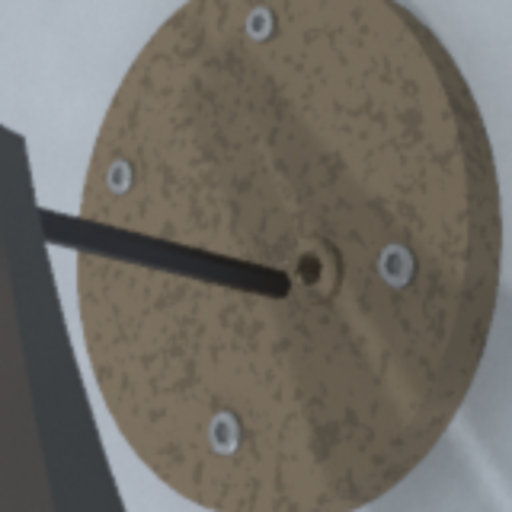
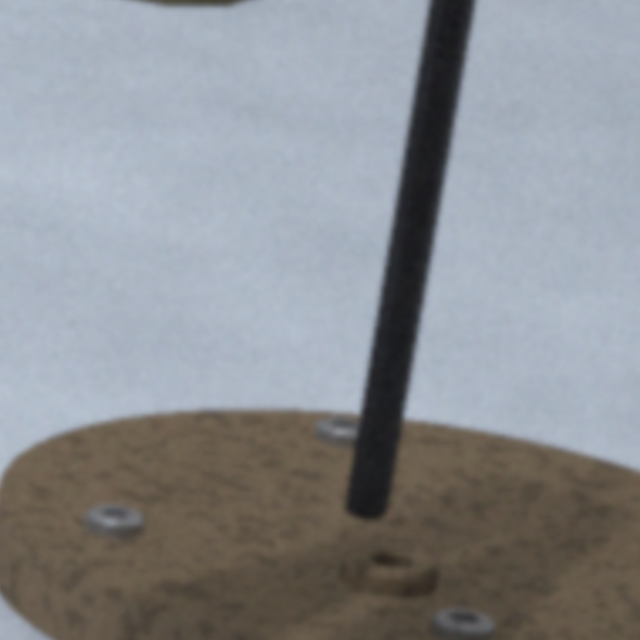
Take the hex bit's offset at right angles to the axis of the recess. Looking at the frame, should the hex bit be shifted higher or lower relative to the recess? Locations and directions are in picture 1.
Higher
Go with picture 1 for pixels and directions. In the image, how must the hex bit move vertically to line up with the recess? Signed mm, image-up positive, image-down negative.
+2 mm
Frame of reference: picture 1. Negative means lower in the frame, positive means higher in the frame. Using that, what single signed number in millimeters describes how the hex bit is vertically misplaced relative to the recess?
-2 mm
